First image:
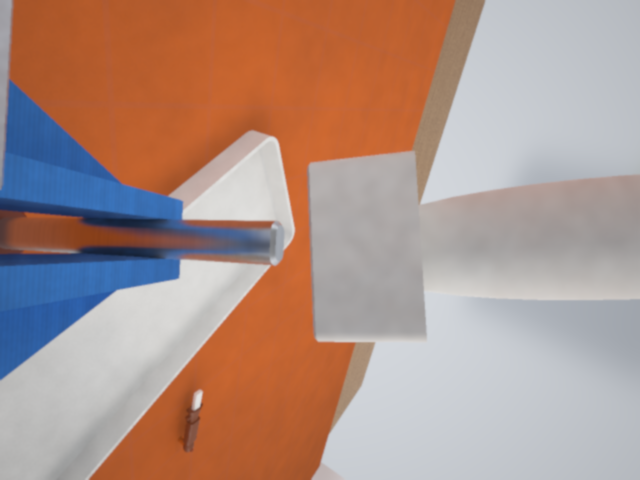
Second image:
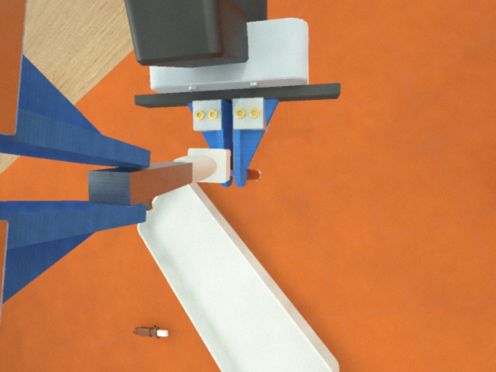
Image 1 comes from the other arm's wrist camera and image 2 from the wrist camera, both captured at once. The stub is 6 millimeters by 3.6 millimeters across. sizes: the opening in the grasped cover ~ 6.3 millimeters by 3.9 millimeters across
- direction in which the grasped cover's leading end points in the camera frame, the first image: [-0.97, 0.06, 0.24]
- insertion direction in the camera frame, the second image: [0.22, -0.02, 0.98]
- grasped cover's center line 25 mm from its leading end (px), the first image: [568, 240]
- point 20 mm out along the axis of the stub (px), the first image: [436, 249]
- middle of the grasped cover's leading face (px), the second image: [212, 164]
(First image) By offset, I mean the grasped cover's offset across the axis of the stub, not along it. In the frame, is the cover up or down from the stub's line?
It's down from the line in the frame.
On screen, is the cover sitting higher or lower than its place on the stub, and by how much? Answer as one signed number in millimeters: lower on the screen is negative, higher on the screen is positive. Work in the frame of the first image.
-1 mm
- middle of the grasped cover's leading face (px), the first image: [327, 252]
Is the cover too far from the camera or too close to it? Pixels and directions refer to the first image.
Too close to the camera, by 4 mm.
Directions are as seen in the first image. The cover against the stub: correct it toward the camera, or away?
away
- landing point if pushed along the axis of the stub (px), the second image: [217, 165]
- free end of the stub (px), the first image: [280, 243]
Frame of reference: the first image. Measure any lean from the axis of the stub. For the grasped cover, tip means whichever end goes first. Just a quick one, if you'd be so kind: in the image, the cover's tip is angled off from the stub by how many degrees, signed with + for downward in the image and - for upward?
+5°
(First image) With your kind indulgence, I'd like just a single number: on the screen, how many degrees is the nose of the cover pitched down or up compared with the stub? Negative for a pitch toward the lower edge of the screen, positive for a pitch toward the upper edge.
-5°
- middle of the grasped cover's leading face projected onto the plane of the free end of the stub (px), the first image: [266, 250]
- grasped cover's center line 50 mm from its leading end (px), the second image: [173, 173]
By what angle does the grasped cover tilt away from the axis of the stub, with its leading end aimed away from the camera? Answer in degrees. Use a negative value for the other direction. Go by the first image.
-6
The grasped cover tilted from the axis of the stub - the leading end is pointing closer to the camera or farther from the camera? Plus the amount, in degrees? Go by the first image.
closer, 6°
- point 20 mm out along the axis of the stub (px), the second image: [205, 171]
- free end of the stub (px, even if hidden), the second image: [219, 172]
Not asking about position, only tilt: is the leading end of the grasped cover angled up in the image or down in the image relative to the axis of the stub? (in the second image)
up
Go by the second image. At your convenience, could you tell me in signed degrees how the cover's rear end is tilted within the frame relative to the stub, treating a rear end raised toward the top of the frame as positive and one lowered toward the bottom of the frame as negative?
-6°
